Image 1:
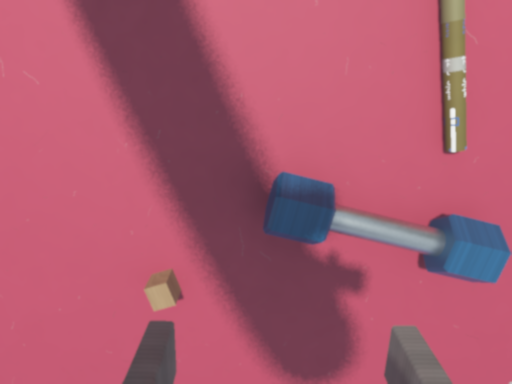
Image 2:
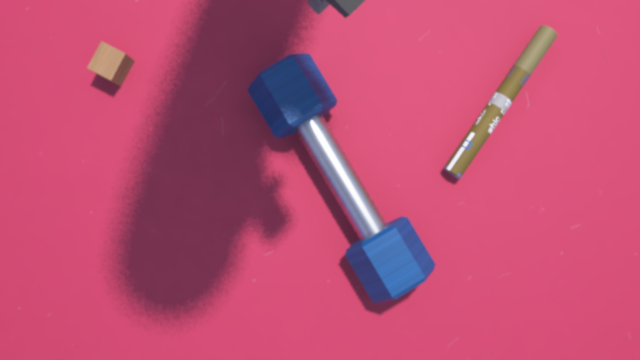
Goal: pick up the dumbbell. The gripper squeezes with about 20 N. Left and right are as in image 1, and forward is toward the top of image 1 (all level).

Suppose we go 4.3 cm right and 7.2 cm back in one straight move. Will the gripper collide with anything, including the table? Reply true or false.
false
